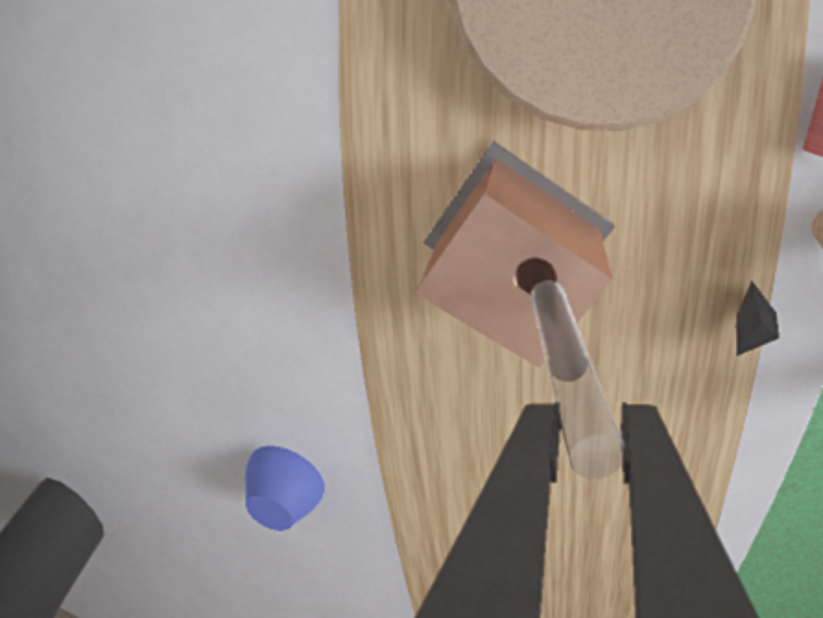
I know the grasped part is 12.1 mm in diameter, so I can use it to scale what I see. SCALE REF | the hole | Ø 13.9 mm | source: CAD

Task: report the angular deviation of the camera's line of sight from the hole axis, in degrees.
25°
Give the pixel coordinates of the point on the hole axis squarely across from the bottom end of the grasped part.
(535, 278)
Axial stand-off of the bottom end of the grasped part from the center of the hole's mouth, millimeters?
1 mm
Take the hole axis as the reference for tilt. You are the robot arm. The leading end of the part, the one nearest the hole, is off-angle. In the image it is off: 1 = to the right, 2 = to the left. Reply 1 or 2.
2
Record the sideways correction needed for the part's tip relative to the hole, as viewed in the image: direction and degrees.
Right, 6°
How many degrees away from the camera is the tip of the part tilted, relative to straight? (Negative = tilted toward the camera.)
5°
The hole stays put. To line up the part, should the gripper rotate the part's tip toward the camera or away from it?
Rotate the tip 5° toward the camera.
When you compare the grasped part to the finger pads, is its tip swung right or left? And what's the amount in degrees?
Left, 11°
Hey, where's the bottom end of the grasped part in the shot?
(547, 295)
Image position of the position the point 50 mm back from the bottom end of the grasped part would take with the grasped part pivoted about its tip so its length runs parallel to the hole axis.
(550, 376)
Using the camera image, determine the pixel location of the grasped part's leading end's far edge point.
(547, 309)
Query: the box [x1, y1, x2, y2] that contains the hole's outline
[515, 259, 554, 295]
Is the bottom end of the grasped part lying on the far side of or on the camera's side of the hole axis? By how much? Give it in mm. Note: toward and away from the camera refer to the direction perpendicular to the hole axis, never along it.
Far side, 7 mm
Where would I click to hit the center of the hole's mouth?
(535, 277)
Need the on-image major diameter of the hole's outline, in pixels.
40 px
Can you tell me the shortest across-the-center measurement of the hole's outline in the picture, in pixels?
36 px
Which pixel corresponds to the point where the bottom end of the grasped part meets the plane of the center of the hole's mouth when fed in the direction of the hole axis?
(547, 294)
